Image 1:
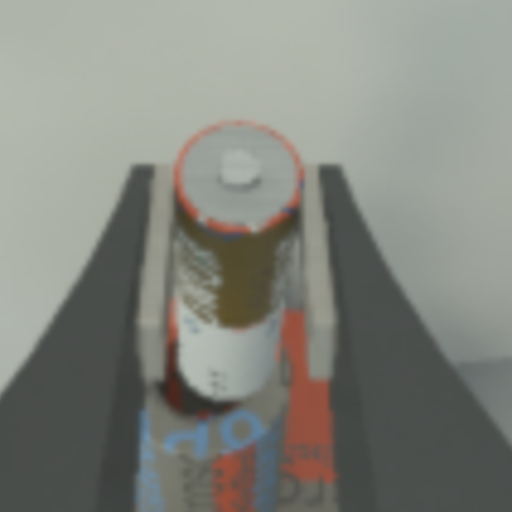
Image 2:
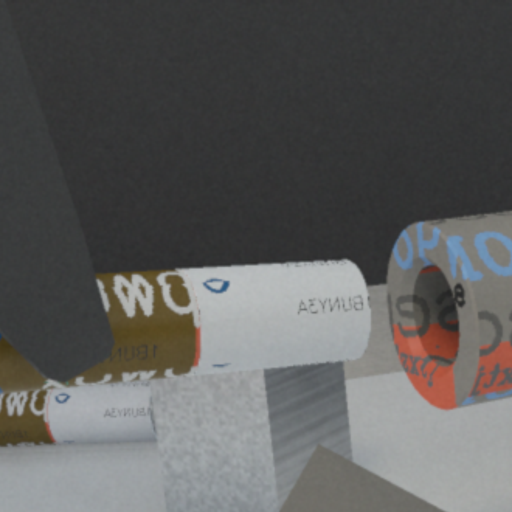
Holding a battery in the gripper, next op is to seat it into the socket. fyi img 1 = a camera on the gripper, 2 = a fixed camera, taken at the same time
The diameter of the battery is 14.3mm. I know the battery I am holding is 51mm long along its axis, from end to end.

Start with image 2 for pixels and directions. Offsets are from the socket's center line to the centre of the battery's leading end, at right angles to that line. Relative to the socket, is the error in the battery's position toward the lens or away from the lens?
Away from the lens

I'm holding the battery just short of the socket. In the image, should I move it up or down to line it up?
down

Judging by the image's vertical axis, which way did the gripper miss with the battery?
Up

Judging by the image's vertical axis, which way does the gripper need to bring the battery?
Down

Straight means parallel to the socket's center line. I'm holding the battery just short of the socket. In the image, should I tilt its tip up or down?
Up

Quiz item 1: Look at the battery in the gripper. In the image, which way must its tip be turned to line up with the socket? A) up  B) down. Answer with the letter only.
A
